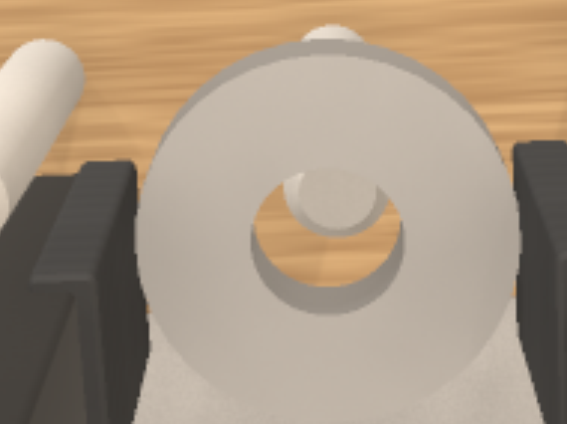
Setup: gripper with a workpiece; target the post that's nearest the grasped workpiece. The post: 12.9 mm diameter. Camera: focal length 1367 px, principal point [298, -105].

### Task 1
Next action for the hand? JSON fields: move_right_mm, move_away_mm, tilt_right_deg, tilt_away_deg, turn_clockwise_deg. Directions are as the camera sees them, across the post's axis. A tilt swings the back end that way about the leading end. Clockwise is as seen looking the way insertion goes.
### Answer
{"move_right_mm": 1.3, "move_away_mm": 0.7, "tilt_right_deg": 0, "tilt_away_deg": 0, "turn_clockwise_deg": 0}
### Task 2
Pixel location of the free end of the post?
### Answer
[337, 192]
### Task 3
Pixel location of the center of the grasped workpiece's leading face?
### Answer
[327, 217]
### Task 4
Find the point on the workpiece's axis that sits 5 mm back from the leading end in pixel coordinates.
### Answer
[327, 234]
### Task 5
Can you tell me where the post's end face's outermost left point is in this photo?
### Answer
[298, 193]
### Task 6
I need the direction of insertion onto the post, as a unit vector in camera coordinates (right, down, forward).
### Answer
[0.01, -0.15, 0.99]
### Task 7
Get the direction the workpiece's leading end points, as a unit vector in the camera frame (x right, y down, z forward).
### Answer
[0.01, -0.15, 0.99]
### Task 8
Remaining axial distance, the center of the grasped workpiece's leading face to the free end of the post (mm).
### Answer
9.4 mm
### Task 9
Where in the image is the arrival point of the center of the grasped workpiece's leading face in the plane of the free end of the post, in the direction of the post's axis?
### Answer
[326, 187]
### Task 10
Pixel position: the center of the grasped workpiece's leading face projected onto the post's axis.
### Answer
[338, 222]
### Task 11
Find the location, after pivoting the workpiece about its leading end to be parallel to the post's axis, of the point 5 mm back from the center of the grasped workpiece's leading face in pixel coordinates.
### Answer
[327, 234]
